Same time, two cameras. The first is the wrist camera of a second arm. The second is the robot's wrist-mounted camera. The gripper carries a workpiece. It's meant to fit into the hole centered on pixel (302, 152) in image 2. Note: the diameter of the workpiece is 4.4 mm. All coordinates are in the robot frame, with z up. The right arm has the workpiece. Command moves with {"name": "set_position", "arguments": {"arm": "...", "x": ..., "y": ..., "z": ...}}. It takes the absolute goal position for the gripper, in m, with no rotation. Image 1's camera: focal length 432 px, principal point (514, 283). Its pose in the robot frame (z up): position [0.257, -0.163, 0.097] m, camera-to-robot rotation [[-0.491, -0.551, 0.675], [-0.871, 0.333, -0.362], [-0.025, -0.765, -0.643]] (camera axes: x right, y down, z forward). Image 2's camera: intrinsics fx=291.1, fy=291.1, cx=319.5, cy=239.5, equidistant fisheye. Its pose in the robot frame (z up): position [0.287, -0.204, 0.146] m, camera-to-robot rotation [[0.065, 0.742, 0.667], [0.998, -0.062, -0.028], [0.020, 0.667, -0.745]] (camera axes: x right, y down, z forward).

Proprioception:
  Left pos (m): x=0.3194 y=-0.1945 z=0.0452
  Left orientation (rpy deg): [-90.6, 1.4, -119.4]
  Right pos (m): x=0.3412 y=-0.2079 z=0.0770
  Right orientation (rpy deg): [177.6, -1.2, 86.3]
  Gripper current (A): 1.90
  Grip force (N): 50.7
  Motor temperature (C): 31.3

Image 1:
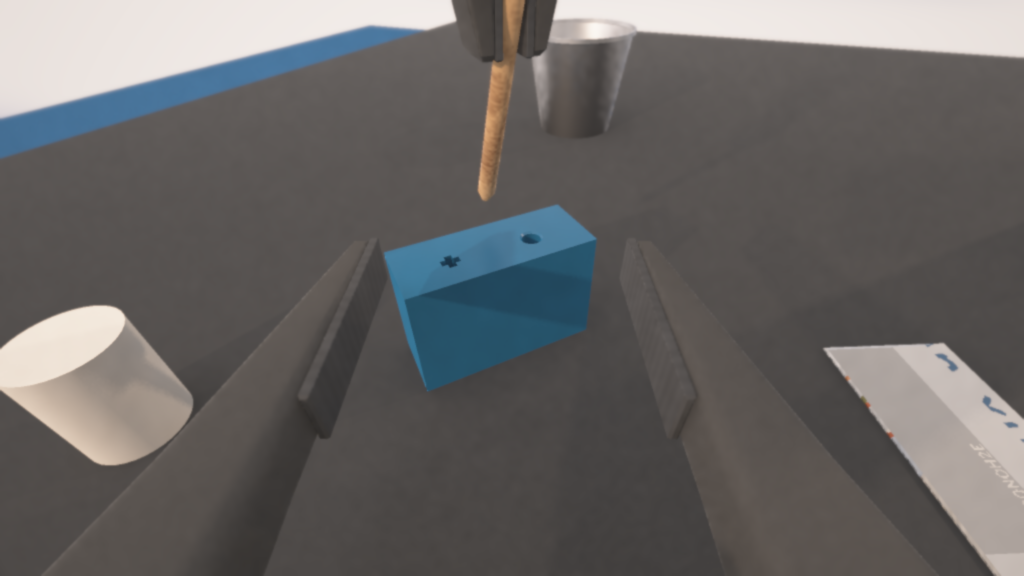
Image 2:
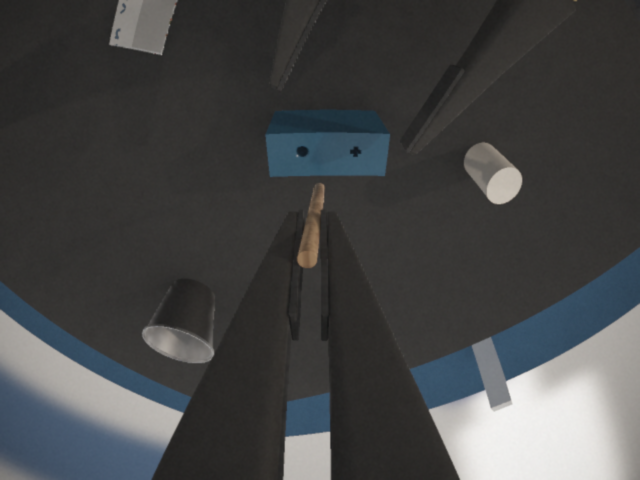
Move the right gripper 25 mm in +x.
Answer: {"name": "set_position", "arguments": {"arm": "right", "x": 0.3662, "y": -0.2079, "z": 0.0770}}

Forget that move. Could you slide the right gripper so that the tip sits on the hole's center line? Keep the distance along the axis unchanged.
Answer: {"name": "set_position", "arguments": {"arm": "right", "x": 0.3281, "y": -0.2142, "z": 0.0770}}
